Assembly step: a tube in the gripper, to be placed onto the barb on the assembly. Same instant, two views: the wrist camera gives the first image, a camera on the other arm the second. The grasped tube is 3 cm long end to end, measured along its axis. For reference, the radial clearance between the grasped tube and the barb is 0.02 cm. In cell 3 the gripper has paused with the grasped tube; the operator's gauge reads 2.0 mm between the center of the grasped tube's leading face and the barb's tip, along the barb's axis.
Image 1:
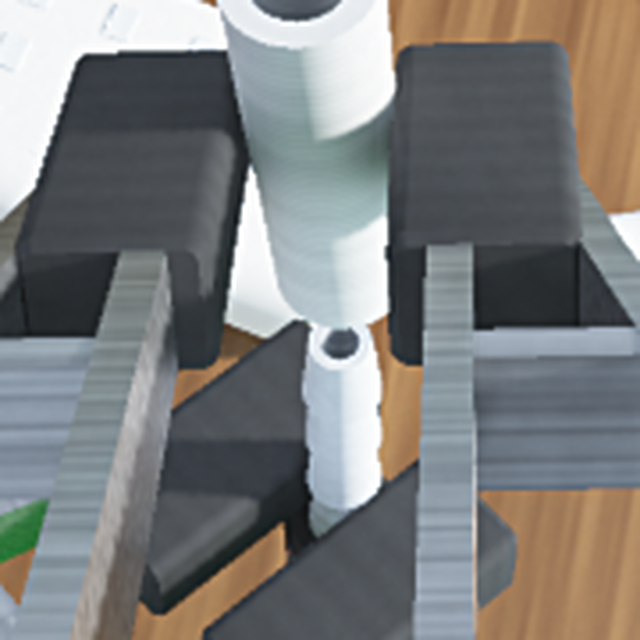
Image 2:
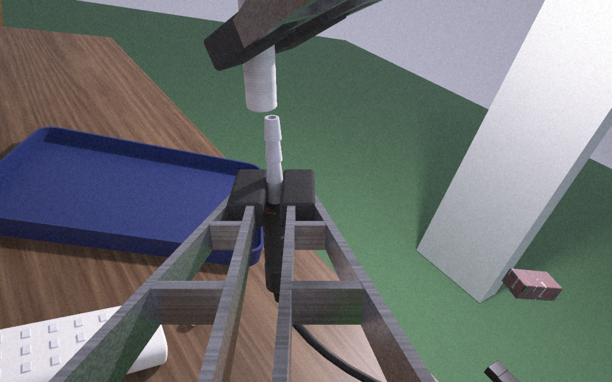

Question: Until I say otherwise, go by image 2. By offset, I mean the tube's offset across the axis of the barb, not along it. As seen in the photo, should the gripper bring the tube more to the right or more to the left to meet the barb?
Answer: It should bring it more to the right.
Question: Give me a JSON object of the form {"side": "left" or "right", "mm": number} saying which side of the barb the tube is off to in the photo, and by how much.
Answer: {"side": "left", "mm": 2.4}
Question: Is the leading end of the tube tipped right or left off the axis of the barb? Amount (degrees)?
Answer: 0°
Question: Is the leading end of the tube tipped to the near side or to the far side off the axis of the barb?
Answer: far side
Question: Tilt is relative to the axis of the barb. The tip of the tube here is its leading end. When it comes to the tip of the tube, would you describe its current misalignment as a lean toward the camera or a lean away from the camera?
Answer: Away
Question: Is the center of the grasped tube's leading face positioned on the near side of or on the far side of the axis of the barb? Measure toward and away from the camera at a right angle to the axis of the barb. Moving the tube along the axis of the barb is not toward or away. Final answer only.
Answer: far side
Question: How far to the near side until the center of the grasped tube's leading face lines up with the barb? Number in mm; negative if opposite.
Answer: 2.7
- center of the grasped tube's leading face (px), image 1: (342, 269)
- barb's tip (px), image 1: (340, 342)
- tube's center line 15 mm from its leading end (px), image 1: (322, 137)
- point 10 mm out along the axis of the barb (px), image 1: (337, 253)
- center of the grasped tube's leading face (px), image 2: (261, 106)
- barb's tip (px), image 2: (271, 117)
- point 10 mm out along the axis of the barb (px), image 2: (270, 77)
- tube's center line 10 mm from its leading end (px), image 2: (259, 67)
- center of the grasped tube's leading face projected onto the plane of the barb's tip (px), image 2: (262, 114)
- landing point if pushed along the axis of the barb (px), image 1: (342, 286)
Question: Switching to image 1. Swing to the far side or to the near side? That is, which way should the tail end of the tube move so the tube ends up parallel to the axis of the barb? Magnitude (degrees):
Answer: 3° to the far side
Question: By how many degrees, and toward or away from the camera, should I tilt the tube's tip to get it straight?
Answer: 3 degrees, toward the camera.
